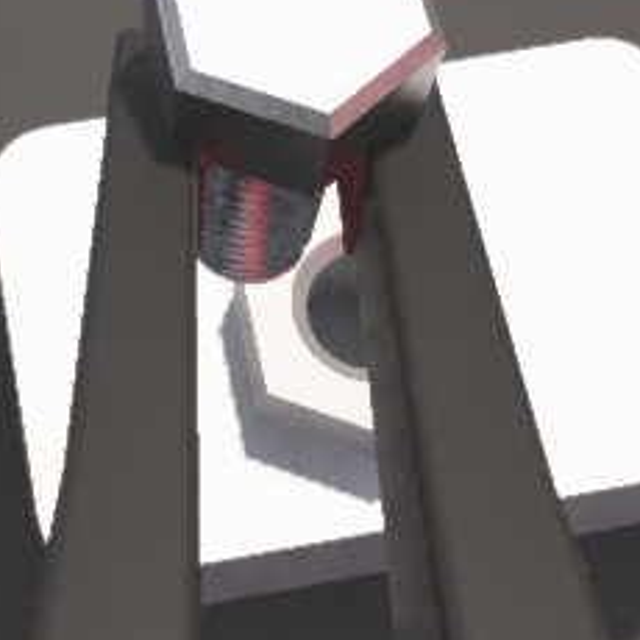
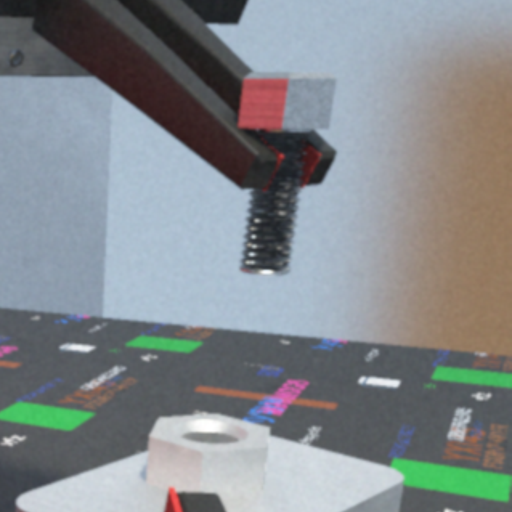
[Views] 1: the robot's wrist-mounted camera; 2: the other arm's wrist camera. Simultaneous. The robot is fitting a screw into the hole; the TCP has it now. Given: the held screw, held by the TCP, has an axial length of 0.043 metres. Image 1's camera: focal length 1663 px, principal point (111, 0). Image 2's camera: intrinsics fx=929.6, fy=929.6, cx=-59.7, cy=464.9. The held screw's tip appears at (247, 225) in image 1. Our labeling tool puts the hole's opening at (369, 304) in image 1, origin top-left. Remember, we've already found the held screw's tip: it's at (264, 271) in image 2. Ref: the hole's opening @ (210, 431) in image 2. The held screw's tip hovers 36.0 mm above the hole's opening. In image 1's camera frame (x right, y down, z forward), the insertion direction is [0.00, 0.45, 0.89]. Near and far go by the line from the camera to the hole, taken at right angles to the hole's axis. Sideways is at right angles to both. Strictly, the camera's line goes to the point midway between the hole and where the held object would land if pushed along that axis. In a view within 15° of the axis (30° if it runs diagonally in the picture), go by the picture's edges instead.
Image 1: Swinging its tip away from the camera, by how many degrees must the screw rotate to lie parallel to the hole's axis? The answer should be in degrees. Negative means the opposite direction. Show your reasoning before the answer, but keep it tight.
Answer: If it were straight, the screw would be seen about 20° from end-on
It's seen about 22° from end-on
Its top leans 22 - 20 = 2° away from the camera, so its tip points towards the camera
Answer: 2
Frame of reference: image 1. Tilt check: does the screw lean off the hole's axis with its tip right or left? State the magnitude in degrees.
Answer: Right, 1°
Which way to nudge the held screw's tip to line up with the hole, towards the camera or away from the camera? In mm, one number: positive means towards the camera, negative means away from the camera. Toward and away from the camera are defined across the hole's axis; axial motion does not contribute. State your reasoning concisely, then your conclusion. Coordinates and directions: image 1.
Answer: Image 1: tip at (247, 225), hole at (369, 304)
Image 2: tip at (264, 271), hole at (210, 431)
Let g be the gap along the axis, d the offset away from image 1's camera, and s the offset to the right in image 1
s ≈ -13.9 mm
In image 1 it looks 1.2 mm out along the axis: 0.32 g + 0.94 d + 0.11 s = 1.2
In image 2 it looks 38.6 mm out along the axis: 0.95 g - 0.28 d - 0.12 s = 38.6
Solving: g = 36.1 mm, d = -9.4 mm
Answer: -9.4
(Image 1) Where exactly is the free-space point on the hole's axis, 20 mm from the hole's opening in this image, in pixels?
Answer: (398, 246)
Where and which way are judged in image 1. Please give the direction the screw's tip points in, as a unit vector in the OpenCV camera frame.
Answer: [-0.01, 0.49, 0.87]
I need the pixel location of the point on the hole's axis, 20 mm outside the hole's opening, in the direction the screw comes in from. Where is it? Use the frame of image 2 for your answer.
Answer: (217, 349)
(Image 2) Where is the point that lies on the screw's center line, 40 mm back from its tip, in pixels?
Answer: (289, 87)
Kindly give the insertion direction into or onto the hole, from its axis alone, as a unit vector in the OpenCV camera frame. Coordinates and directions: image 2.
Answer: [0.02, 0.94, 0.35]
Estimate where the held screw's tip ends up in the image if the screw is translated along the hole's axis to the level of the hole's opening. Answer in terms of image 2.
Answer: (249, 417)
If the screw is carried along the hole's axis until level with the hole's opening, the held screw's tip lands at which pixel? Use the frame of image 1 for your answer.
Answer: (221, 334)
